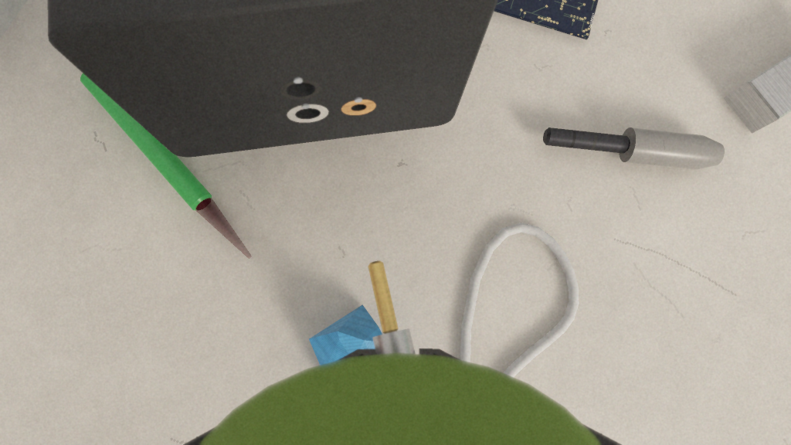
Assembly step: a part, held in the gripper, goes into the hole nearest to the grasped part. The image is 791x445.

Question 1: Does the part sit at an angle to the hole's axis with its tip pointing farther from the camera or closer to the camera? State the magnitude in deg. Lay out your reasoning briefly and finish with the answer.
If it were straight, the part would be seen about 82° from end-on
It's seen about 80° from end-on
Its rear end leans 82 - 80 = 2° closer to the camera, so its tip points farther from the camera
Final answer: 2° farther
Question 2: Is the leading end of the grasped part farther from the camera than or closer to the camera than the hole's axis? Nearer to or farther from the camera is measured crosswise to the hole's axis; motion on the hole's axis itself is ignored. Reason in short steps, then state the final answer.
Tip at (375, 262), hole at (358, 107)
Gap along the axis ≈ 41.4 mm
Pushed straight in, it lands at (353, 111)
Its miss has a component of 3.3 px farther from the camera
Scale that way ≈ 1.6 px/mm
Offset = 3.3 / 1.6 = 2.1 mm
Final answer: Farther
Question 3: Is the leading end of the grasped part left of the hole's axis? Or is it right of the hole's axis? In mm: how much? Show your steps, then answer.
Tip at (375, 262), hole at (358, 107)
Gap along the axis ≈ 41.4 mm
Pushed straight in, it lands at (353, 111)
Its miss has a component of 6.0 px left
Scale that way ≈ 3.73 px/mm
Offset = 6.0 / 3.73 = 1.6 mm
Final answer: 1.6 mm left
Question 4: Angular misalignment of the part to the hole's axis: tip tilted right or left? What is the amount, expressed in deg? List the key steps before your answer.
Tip at (375, 262)
20 mm back along its center line: (392, 341)
If it were straight, that would be at (386, 342)
The difference has a component of 6.2 px right
At about 4.09 px/mm, that's 6.2 / 4.09 = 1.5 mm
Its rear end leans asin(1.5 / 20) = 4° that way, so its tip points left
Final answer: 4° left
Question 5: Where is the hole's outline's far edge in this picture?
(359, 110)
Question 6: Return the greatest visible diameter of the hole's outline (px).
16
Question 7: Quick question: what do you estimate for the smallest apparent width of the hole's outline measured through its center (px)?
7
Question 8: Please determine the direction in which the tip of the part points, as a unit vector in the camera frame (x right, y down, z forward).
[-0.23, -0.95, 0.23]
